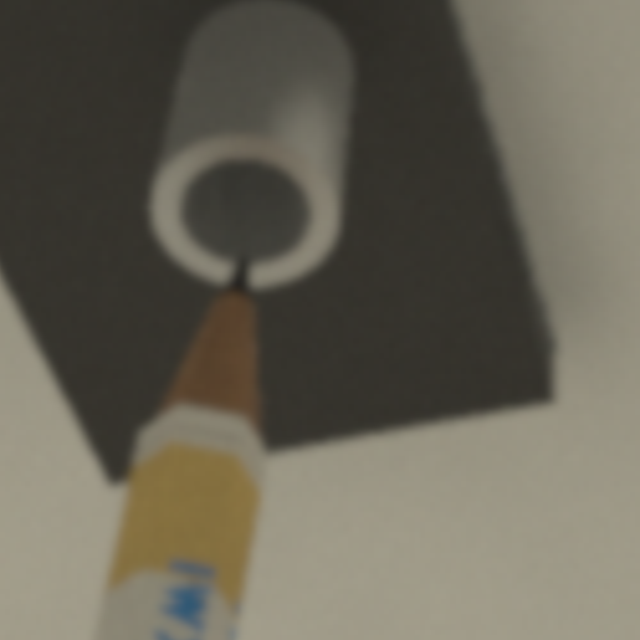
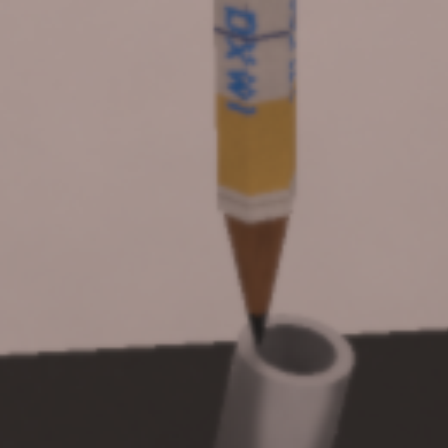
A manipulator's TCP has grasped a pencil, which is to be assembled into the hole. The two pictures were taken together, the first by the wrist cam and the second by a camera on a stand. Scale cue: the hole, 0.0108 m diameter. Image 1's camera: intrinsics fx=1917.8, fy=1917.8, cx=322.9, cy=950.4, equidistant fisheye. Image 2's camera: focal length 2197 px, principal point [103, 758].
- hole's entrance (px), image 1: [245, 212]
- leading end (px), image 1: [243, 262]
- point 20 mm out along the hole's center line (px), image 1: [220, 367]
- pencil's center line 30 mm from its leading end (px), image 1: [181, 557]
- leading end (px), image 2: [257, 341]
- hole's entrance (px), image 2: [295, 349]
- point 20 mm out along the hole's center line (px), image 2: [326, 213]
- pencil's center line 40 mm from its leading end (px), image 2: [255, 39]
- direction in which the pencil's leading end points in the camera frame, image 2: [0.05, 0.74, 0.67]
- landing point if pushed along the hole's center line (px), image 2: [257, 343]
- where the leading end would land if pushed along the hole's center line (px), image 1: [243, 260]
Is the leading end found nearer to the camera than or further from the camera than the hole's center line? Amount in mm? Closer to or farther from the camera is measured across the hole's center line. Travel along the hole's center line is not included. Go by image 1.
further, 4.8 mm
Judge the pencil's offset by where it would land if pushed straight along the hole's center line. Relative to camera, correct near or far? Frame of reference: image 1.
Near
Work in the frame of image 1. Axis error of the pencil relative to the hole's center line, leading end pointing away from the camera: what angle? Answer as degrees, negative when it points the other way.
-11
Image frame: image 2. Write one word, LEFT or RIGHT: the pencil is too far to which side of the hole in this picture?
LEFT
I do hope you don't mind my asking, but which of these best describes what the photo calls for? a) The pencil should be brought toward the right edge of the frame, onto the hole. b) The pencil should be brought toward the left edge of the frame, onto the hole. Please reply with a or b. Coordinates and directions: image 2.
a
